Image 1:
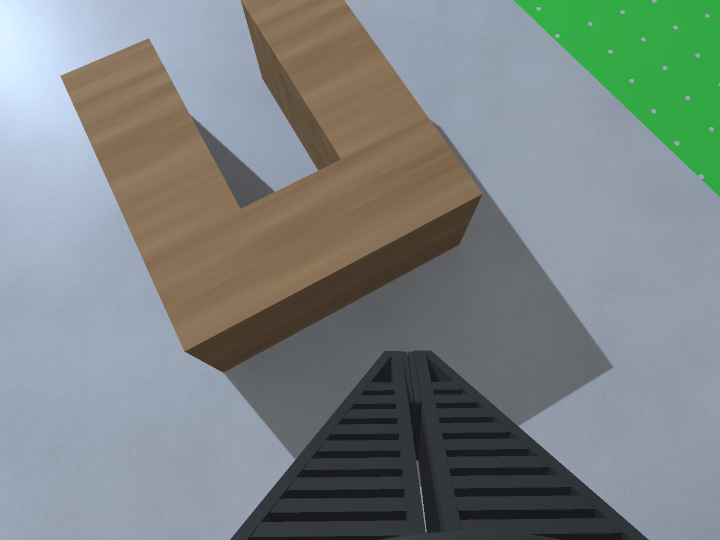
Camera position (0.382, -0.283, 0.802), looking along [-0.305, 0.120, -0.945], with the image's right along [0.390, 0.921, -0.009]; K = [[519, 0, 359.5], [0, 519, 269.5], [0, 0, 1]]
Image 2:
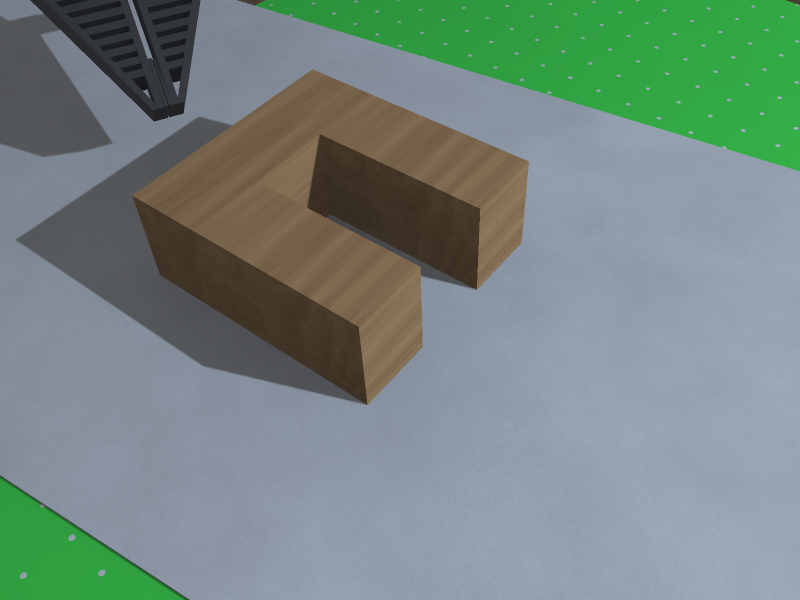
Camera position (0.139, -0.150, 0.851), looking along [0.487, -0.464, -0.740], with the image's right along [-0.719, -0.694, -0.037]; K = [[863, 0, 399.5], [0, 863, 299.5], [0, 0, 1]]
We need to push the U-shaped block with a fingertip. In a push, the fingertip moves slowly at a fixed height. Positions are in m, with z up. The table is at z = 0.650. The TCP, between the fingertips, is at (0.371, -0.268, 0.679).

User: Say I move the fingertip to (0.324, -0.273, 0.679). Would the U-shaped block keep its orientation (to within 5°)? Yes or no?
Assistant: Yes

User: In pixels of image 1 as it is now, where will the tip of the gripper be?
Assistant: (312, 219)

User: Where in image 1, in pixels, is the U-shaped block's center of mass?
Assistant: (278, 176)

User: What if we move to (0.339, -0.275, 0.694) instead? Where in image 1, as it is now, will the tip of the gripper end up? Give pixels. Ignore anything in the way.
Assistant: (324, 249)

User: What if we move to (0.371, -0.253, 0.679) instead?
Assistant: (462, 355)

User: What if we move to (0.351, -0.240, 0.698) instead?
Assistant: (492, 228)

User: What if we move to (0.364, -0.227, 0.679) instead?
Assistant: (547, 287)
